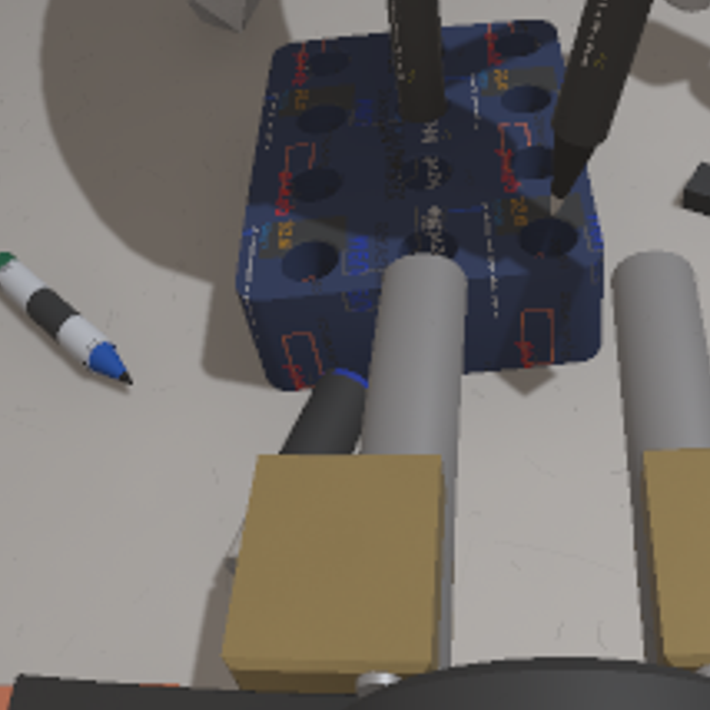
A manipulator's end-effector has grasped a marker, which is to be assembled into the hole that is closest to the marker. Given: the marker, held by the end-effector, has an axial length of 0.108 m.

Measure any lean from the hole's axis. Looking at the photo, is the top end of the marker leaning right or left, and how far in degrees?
Right, 14°
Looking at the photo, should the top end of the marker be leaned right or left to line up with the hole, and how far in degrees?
Left, 14°
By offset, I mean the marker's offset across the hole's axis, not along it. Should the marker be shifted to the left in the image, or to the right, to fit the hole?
It should be shifted to the left.
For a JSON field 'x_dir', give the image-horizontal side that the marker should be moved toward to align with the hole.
left
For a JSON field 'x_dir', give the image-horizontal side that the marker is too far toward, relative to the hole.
right
